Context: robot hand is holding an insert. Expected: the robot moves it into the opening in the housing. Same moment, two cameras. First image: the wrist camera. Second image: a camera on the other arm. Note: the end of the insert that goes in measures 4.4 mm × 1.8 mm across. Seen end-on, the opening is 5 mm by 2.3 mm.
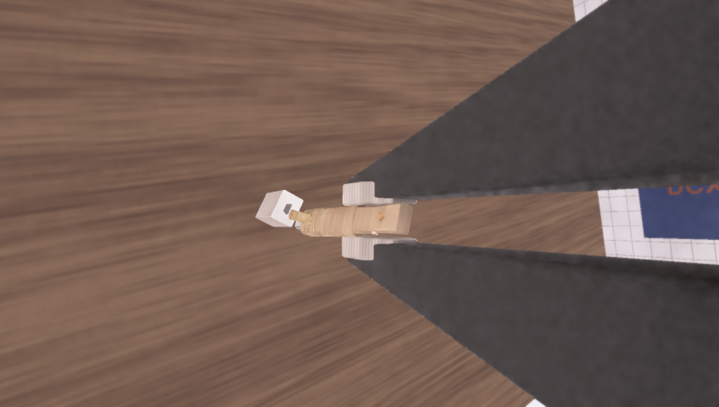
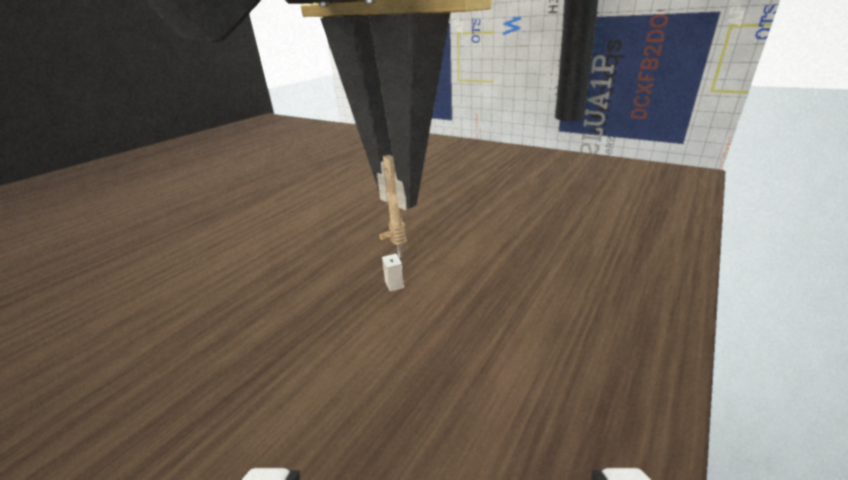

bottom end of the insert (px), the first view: [297, 223]
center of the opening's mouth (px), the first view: [287, 208]
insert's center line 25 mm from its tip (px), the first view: [328, 222]
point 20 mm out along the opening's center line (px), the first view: [309, 206]
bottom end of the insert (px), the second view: [400, 256]
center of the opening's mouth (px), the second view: [391, 260]
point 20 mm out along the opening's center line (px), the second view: [388, 233]
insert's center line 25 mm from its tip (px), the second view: [396, 221]
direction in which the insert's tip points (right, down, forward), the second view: [0.07, 0.87, 0.49]
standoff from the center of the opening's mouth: 4 mm
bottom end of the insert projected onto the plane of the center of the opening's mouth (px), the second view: [400, 262]
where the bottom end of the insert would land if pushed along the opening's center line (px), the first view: [293, 223]
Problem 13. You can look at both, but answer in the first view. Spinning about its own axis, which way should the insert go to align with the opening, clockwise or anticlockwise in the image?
It should go clockwise.
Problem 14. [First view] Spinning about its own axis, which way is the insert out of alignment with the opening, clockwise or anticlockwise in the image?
It's out anticlockwise.
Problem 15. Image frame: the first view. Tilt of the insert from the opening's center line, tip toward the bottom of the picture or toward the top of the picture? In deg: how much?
1 degree down
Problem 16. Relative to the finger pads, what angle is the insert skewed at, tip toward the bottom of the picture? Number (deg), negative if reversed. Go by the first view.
2
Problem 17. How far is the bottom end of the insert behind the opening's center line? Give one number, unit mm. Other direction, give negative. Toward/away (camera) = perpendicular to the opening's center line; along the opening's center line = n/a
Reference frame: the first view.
2
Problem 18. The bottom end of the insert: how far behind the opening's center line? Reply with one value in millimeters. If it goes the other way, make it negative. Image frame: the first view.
2
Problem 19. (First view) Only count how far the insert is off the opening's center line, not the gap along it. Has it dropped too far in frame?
Yes
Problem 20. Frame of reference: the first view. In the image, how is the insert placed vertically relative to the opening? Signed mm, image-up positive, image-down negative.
-6 mm
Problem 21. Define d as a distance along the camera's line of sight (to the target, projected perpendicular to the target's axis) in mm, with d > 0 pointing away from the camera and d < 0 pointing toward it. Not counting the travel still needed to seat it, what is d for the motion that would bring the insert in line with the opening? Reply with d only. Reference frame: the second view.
3
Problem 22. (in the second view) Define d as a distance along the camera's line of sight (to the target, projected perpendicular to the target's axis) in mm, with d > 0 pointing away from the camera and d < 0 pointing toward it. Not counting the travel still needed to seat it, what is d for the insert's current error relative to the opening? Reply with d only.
-3
